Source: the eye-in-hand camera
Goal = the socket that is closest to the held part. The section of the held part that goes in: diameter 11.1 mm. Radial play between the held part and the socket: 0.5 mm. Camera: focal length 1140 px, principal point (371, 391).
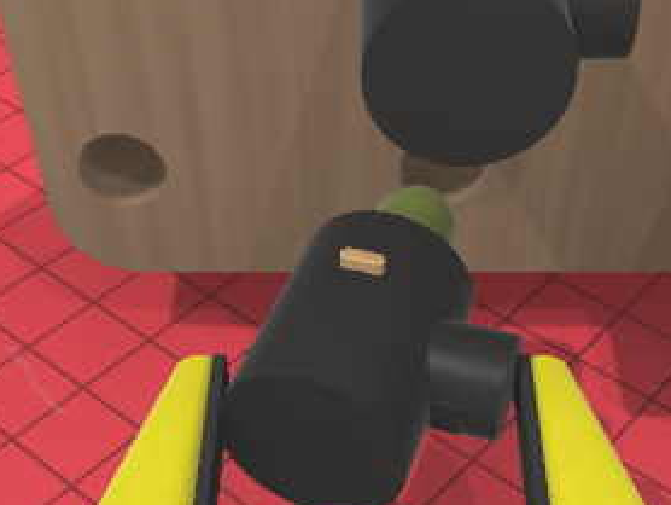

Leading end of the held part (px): (423, 208)
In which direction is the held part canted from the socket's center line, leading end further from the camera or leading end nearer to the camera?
Further
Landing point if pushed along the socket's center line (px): (421, 167)
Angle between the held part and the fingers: 18°
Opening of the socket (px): (442, 170)
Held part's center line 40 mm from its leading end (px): (320, 426)
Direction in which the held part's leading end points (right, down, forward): [0.31, -0.70, 0.65]
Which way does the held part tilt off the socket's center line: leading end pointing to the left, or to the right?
Right
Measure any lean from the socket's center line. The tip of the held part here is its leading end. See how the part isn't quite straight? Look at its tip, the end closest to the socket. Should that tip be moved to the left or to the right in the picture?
Left
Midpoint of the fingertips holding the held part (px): (371, 370)
